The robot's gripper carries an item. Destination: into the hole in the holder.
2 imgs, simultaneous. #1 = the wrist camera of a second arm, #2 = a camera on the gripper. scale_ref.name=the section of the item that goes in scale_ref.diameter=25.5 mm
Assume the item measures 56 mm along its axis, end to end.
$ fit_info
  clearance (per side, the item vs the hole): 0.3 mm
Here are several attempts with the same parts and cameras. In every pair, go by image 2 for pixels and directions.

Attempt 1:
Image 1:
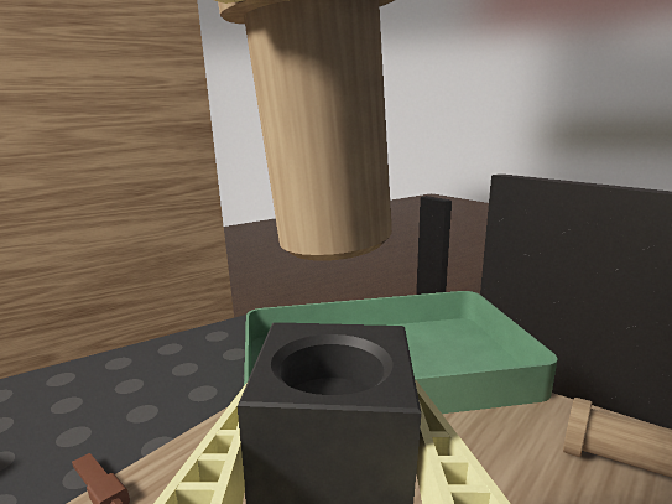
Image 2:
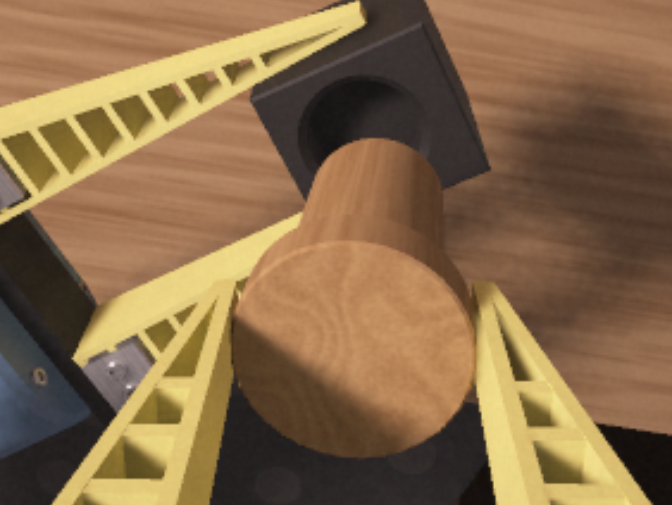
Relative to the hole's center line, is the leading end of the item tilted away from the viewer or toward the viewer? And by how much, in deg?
4.5° away
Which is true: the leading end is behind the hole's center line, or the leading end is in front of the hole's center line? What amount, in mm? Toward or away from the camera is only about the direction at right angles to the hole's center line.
0.1 mm in front
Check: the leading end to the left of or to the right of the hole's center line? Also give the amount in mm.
2.4 mm right
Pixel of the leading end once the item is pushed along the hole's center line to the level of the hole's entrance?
[375, 137]
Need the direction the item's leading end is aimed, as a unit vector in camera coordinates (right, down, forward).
[0.10, -0.31, 0.95]

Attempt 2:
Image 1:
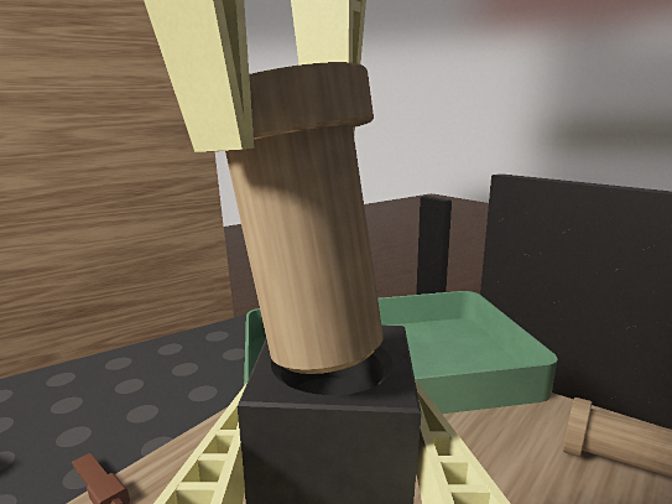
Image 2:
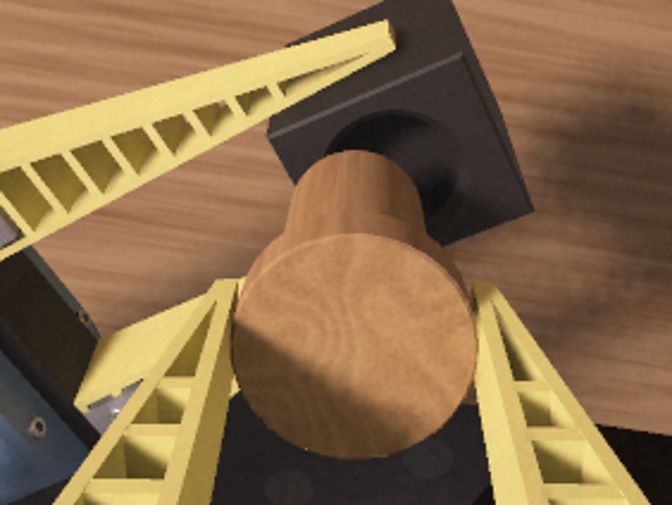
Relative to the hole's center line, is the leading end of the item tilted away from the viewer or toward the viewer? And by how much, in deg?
10.9° away
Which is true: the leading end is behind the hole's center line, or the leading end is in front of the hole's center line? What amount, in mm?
3.0 mm behind
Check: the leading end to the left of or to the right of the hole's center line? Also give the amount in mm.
7.9 mm left
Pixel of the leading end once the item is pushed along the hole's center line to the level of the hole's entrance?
[355, 191]
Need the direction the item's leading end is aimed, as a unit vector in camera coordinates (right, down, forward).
[0.02, -0.25, 0.97]

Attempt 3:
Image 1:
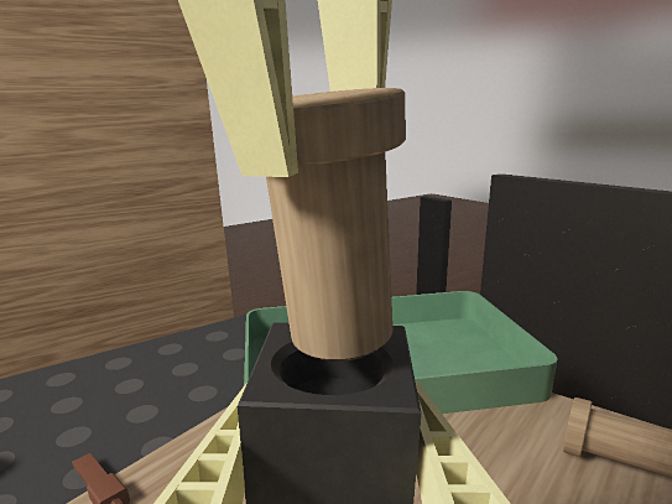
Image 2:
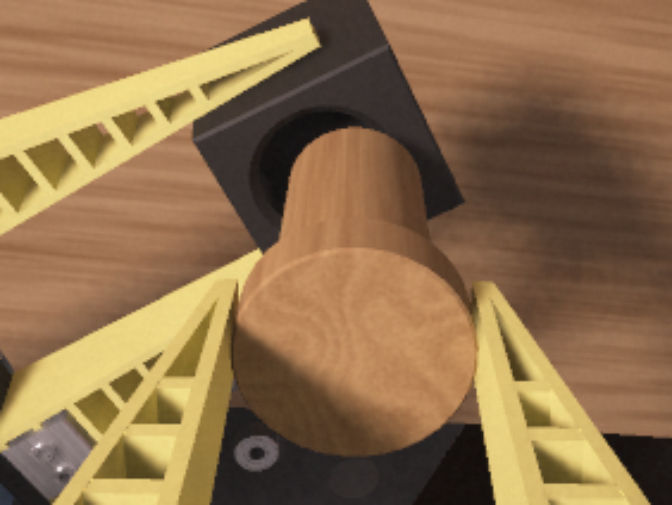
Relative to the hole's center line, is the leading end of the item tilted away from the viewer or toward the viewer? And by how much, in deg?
3.8° away
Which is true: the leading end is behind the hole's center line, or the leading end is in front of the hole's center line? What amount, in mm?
1.2 mm behind
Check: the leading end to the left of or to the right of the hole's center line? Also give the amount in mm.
5.2 mm right
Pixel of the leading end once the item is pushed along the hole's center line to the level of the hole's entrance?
[352, 174]
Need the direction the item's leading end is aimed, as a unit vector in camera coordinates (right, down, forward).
[0.01, -0.36, 0.93]
